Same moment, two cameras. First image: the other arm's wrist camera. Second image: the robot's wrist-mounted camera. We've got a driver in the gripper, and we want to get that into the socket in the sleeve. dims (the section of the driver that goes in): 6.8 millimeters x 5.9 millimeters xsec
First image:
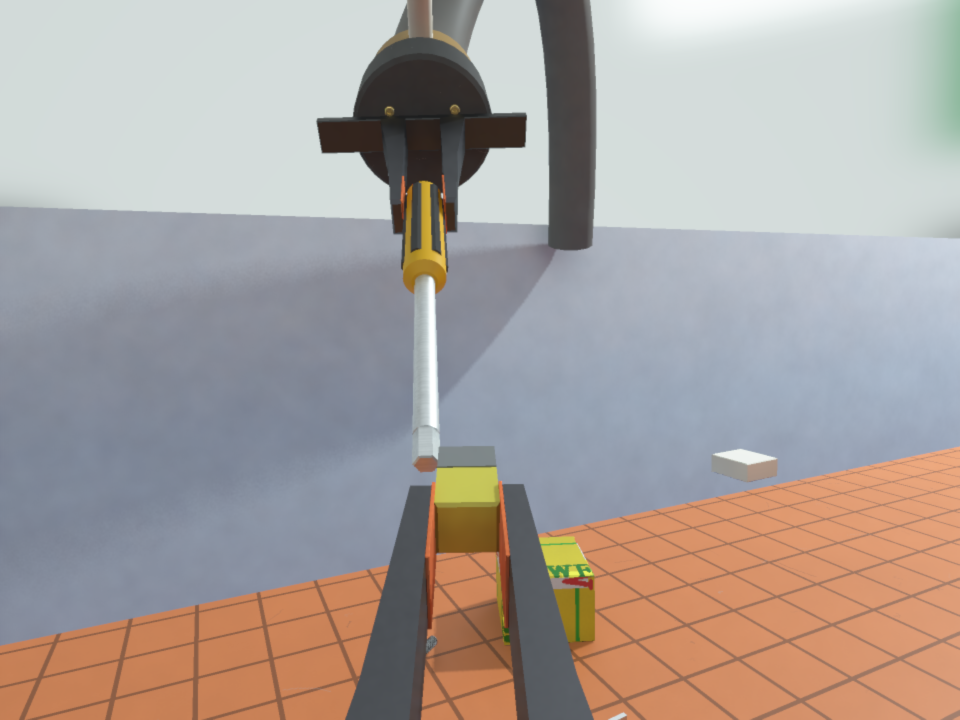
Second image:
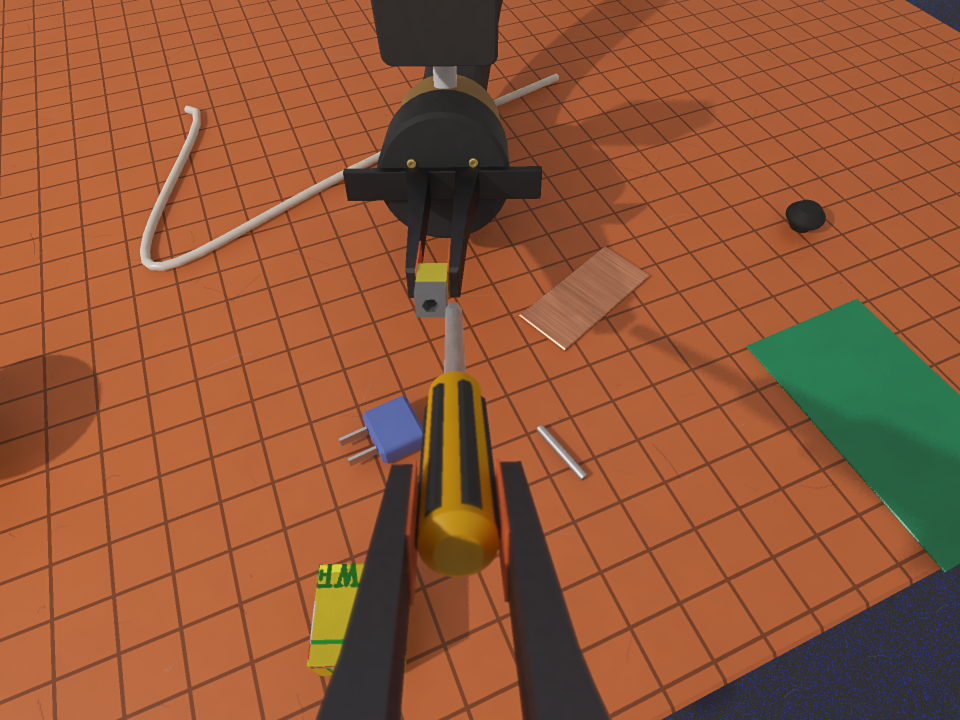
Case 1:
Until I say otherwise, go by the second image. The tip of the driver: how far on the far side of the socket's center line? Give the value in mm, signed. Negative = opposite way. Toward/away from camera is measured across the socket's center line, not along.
-1.1
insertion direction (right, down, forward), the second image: [0.00, -0.66, 0.75]
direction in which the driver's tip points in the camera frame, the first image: [0.07, 0.63, -0.77]
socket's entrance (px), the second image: (430, 305)
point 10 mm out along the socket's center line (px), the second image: (429, 320)
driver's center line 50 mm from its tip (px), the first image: (425, 338)
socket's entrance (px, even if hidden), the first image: (466, 468)
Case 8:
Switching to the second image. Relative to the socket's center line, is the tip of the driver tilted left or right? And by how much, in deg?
left, 1°
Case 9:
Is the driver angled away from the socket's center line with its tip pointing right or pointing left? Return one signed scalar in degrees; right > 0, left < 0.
-1
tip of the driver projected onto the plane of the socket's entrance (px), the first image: (425, 469)
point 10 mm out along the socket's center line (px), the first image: (466, 448)
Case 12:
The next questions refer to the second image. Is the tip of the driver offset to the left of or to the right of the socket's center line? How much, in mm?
right, 9.6 mm
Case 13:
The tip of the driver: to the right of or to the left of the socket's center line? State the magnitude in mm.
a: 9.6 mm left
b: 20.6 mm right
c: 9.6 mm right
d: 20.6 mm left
c
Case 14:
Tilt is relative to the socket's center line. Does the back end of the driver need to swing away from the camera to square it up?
Yes
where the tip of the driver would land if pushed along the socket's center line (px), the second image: (453, 305)
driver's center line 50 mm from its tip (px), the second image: (454, 352)
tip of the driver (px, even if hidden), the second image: (453, 308)
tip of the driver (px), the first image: (426, 465)
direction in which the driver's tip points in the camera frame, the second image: [-0.05, -0.37, 0.93]
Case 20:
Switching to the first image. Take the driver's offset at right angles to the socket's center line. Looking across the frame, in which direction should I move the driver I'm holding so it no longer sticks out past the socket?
To the right.
